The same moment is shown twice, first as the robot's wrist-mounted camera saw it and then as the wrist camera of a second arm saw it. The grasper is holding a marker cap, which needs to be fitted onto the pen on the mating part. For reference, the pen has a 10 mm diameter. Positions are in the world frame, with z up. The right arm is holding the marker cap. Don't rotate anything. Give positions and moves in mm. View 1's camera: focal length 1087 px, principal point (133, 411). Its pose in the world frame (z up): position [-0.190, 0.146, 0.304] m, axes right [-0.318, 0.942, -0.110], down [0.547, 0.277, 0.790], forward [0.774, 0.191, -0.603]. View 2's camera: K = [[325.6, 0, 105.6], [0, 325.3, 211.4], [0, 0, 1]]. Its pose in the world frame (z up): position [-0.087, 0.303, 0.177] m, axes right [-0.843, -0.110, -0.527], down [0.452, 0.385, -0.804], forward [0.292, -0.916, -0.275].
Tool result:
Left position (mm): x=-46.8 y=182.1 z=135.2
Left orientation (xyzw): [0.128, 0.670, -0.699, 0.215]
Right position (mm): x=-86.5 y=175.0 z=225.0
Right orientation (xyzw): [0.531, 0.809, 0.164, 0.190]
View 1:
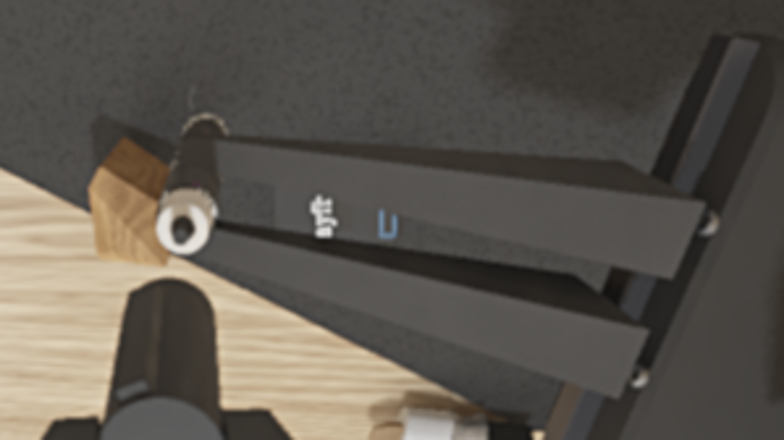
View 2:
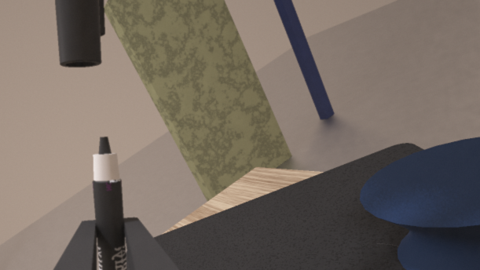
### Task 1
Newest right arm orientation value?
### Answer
[0.531, 0.809, 0.164, 0.190]
